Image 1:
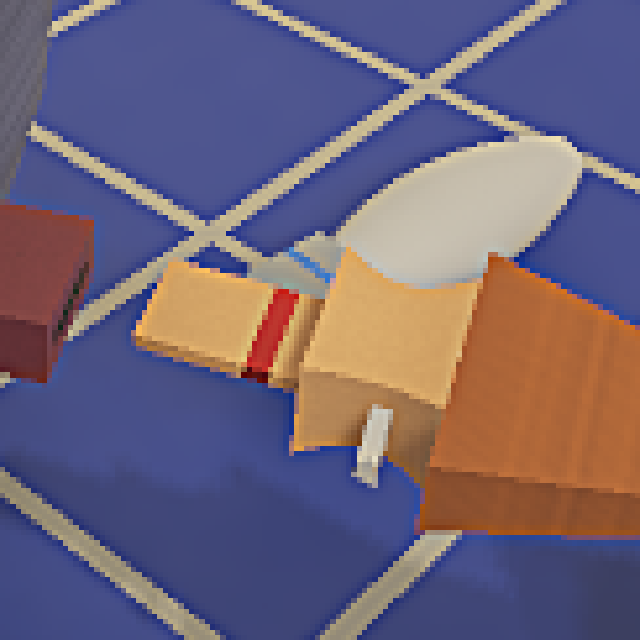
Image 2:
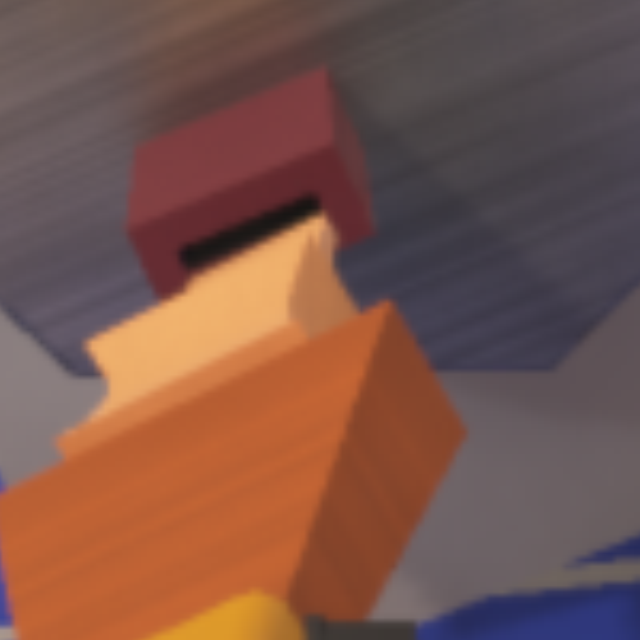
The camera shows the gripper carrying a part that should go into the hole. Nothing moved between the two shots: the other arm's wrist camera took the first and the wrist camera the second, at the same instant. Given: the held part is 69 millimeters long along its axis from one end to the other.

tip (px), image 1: (152, 301)
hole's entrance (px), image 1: (71, 299)
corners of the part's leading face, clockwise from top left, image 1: (169, 260), (168, 271), (134, 344), (134, 332)
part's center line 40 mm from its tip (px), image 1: (615, 429)
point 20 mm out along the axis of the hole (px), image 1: (291, 346)
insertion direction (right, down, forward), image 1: [-0.95, -0.18, 0.25]
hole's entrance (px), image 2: (250, 232)
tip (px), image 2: (262, 256)
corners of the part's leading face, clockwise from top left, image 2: (193, 278), (321, 214), (332, 234), (205, 297)
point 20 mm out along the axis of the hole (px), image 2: (252, 359)
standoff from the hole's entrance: 7.1 mm
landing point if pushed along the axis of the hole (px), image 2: (261, 215)
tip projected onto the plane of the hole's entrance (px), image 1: (75, 285)
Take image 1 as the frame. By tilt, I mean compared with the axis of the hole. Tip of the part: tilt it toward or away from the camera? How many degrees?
Toward, 4°
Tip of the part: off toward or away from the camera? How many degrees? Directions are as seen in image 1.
Away, 4°
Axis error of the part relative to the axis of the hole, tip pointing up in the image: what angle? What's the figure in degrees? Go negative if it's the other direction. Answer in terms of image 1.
4
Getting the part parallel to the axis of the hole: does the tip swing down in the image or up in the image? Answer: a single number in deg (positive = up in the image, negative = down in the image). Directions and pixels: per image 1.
-4
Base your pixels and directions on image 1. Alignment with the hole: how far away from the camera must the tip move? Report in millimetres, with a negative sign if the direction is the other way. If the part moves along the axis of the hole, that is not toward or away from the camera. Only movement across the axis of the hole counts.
-0.4
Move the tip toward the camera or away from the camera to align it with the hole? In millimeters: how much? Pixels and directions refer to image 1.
toward, 0.4 mm
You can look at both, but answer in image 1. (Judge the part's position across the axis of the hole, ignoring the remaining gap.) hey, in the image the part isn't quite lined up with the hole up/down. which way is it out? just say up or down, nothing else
up
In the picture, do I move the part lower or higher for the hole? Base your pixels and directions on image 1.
Move it lower in the picture.
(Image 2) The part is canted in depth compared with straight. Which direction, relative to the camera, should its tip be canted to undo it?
Away from the camera
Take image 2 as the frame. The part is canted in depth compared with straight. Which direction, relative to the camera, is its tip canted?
Toward the camera
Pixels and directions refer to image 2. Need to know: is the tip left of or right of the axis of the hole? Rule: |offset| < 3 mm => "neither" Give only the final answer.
neither
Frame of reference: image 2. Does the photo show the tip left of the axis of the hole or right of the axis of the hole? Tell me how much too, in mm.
right, 0.8 mm
